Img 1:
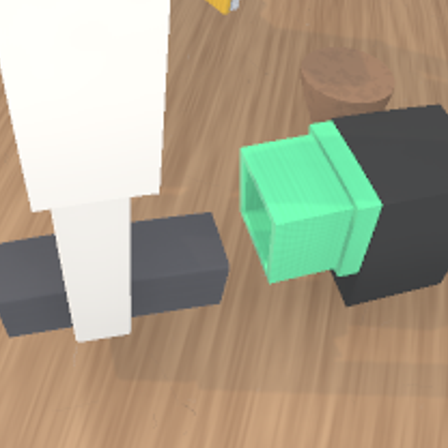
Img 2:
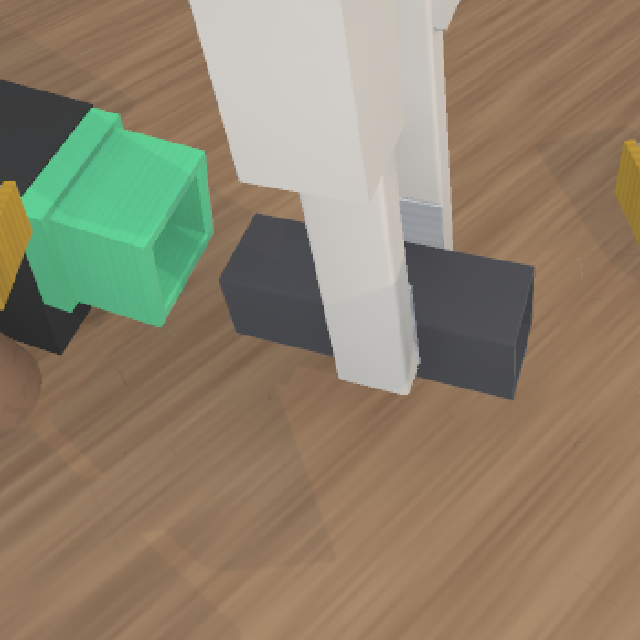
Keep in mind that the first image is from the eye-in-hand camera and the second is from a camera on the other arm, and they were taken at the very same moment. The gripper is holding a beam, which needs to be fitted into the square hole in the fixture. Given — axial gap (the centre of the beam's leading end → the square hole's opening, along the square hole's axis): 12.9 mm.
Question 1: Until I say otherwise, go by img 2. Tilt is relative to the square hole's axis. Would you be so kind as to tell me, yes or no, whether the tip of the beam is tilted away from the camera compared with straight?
Yes
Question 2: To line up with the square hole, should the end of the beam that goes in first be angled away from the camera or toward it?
toward
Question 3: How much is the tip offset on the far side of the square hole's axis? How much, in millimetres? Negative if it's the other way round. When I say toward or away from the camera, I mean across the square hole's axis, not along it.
10.6
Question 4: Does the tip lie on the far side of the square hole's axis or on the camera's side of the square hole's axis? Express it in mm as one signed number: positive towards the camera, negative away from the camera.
-10.6
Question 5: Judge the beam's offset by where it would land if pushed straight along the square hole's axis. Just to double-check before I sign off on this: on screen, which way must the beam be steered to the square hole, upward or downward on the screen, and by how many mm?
Upward, 2.9 mm
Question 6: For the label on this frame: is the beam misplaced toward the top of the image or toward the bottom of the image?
Bottom
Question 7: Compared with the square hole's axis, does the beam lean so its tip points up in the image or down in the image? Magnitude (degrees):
down, 4°
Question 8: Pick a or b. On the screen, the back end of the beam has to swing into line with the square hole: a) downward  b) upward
a
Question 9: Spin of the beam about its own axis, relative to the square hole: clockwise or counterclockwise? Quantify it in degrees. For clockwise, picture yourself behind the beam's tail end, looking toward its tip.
0°
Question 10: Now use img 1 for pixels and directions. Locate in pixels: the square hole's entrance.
(255, 217)
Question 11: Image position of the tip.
(215, 258)
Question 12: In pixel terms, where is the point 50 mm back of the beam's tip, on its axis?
(40, 285)
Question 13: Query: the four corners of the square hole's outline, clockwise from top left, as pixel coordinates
(244, 164), (270, 223), (266, 268), (243, 212)
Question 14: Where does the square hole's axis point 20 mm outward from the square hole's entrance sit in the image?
(185, 233)
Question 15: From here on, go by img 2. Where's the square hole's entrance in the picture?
(182, 239)
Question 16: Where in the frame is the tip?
(247, 273)
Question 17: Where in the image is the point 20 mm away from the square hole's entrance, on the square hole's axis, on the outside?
(269, 265)
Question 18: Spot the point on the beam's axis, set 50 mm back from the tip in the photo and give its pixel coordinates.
(468, 321)
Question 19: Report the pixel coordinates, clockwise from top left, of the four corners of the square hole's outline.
(199, 171), (207, 234), (166, 307), (154, 246)
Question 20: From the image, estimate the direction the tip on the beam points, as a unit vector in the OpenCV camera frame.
[-0.93, -0.15, 0.33]
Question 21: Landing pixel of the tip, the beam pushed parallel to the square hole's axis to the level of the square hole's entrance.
(194, 257)
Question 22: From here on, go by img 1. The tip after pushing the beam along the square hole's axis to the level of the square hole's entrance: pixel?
(258, 248)
